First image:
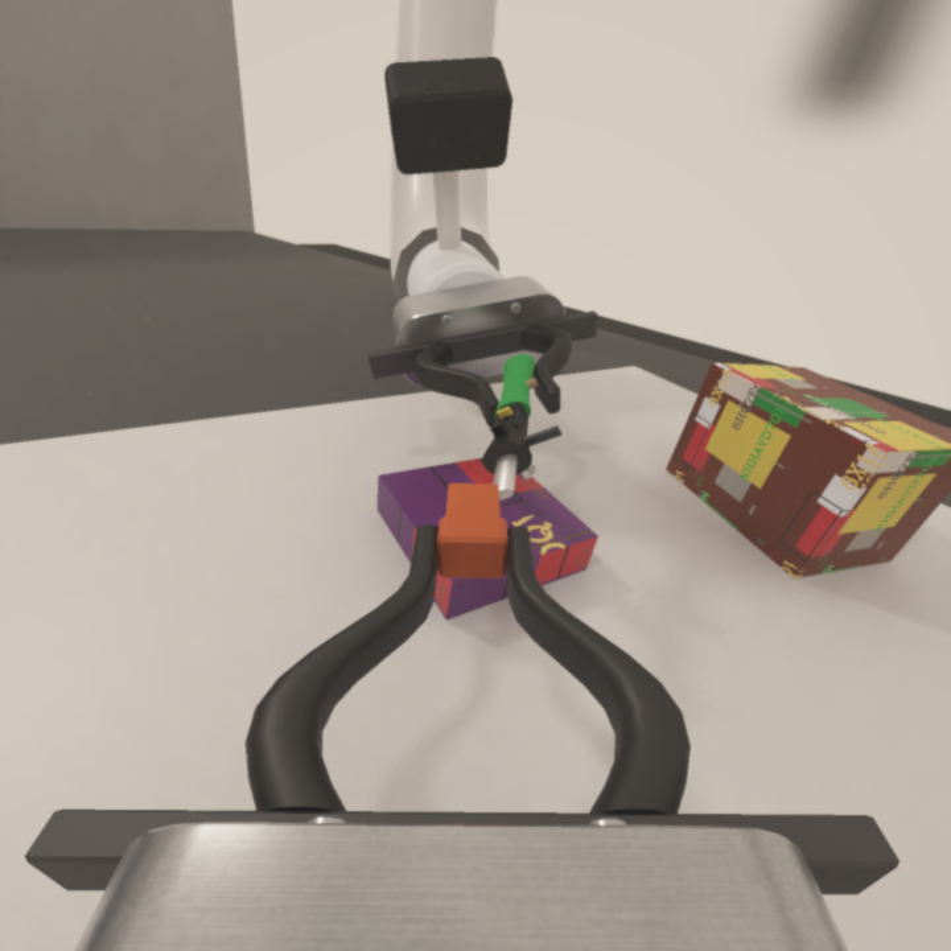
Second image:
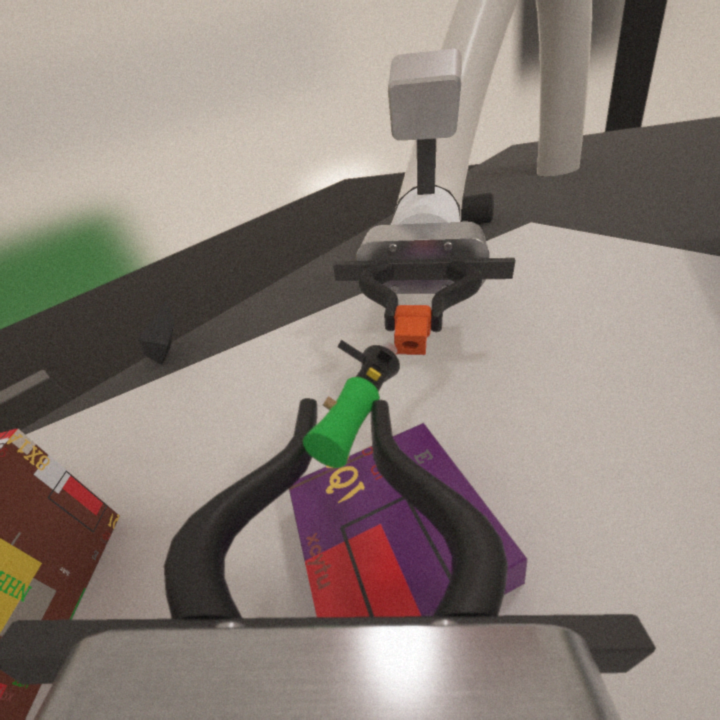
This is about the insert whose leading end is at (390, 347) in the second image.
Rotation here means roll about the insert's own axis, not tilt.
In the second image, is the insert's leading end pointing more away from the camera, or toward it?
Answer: away
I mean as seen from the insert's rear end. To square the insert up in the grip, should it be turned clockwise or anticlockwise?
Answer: anticlockwise
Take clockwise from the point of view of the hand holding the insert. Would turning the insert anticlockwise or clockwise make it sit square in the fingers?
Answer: anticlockwise
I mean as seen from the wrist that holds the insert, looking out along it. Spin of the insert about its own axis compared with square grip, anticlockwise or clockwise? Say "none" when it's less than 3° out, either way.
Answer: clockwise
